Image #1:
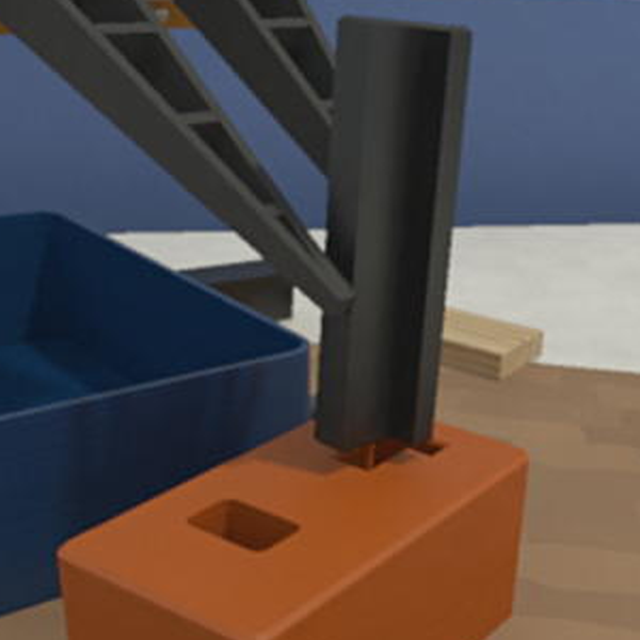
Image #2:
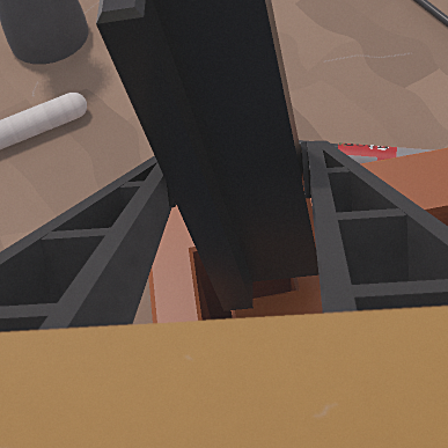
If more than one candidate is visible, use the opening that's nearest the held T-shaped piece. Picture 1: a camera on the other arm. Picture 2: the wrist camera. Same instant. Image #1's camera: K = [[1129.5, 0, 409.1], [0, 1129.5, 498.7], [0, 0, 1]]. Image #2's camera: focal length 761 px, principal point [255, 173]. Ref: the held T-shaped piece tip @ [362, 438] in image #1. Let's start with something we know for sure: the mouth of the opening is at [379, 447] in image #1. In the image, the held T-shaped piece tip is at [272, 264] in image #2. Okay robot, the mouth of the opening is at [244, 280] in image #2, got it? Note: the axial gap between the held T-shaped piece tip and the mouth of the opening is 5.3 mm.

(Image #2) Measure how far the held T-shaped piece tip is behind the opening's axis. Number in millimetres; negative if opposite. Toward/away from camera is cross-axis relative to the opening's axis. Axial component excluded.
0.3
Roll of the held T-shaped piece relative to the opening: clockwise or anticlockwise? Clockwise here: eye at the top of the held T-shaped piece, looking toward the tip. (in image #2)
clockwise
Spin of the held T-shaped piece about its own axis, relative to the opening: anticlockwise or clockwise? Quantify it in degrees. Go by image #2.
9° clockwise
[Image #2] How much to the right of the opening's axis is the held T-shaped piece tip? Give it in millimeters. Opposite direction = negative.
8.0
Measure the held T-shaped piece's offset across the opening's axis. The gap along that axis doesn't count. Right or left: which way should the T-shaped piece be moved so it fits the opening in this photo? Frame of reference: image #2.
left
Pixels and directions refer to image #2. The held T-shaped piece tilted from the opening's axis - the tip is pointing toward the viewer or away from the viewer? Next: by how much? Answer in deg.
1° away
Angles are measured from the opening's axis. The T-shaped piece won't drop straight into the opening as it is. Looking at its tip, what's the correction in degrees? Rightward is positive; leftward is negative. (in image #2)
-5°
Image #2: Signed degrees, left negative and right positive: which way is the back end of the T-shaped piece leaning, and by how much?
-5°
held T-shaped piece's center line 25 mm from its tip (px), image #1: [369, 346]
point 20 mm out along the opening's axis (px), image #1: [382, 377]
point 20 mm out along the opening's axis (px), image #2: [237, 239]
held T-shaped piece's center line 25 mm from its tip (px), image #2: [256, 213]
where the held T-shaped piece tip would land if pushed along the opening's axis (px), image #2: [273, 275]
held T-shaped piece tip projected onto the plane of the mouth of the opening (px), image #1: [362, 457]
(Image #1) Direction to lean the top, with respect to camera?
Toward the camera.
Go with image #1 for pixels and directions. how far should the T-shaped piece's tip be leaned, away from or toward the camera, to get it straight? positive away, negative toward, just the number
+5°
